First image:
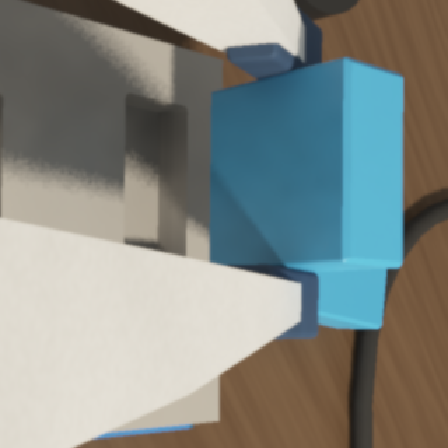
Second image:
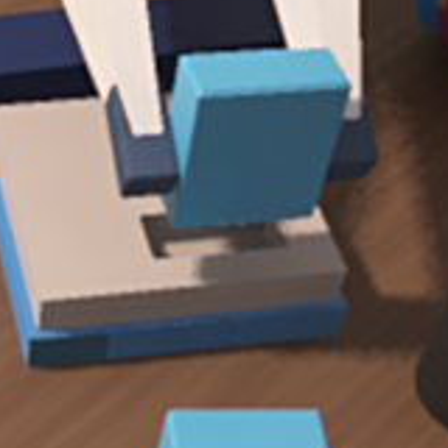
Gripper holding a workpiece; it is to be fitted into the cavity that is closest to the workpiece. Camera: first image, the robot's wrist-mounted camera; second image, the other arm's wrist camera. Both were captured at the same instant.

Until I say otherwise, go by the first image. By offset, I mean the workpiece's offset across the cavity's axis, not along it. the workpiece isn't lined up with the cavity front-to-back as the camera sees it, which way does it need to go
forward, toward the camera
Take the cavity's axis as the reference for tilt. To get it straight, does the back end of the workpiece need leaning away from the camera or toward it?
Away from the camera
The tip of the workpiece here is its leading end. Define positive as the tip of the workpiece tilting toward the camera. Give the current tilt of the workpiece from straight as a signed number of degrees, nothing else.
-4
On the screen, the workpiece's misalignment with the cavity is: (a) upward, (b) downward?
(b) downward
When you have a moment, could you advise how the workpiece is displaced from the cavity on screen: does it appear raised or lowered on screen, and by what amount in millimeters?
Lowered, 1.3 mm
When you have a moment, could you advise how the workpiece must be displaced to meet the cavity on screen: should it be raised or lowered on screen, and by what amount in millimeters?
Raised, 1.3 mm
